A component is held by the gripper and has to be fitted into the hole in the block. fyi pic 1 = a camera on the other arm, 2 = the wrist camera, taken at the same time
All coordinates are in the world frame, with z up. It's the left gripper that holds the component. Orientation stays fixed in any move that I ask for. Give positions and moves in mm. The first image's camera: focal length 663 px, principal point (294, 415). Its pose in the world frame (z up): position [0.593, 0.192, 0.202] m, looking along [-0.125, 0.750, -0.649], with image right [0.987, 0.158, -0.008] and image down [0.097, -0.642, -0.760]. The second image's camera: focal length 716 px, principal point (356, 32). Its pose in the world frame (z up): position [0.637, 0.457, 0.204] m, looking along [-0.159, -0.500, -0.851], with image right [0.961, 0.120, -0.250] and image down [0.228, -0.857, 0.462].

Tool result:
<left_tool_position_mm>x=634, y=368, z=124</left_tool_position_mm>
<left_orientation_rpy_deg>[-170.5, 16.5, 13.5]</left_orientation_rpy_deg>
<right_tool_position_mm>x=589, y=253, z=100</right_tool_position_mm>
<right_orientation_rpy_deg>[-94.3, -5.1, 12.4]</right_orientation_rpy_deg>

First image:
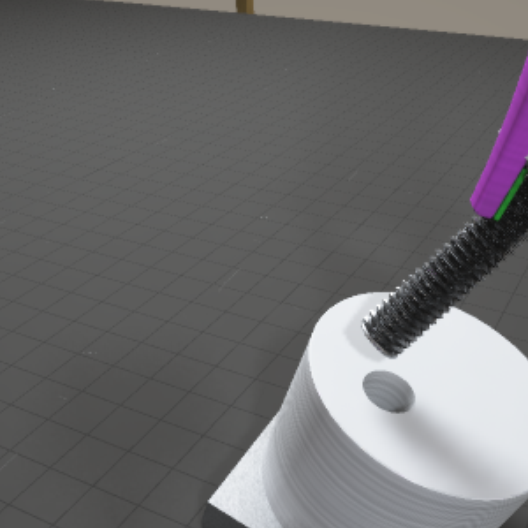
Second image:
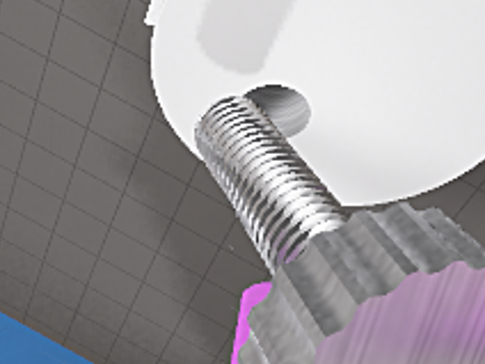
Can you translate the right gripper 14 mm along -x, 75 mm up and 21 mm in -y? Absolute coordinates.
x=575, y=232, z=175

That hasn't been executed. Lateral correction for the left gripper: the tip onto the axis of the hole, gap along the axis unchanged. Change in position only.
x=9, y=-6, z=-3
